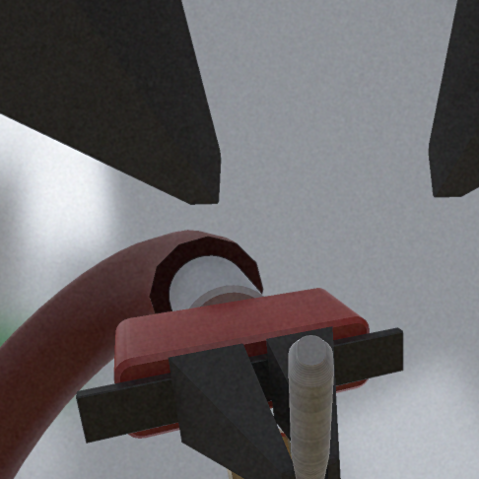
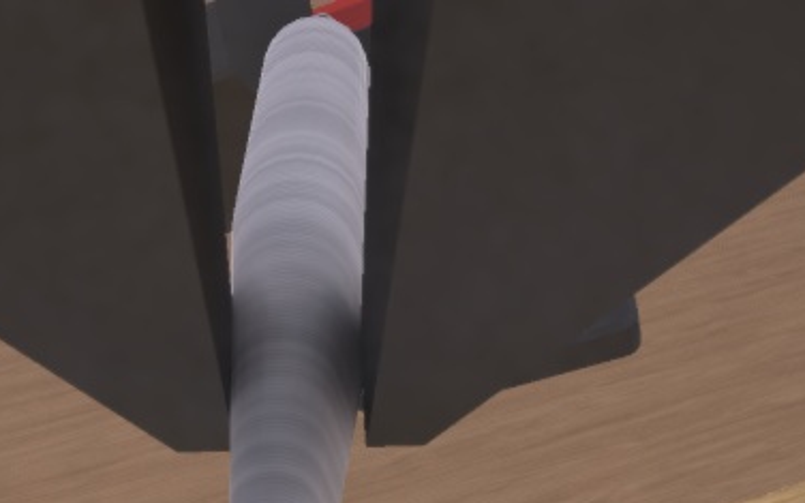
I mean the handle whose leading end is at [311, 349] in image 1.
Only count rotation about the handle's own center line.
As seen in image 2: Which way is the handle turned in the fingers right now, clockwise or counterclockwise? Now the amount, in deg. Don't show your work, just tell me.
Counterclockwise, 17 degrees
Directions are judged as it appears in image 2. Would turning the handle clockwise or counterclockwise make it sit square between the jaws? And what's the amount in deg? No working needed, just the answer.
Clockwise, 17 degrees
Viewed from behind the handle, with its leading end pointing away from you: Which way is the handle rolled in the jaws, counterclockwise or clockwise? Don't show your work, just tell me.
Counterclockwise
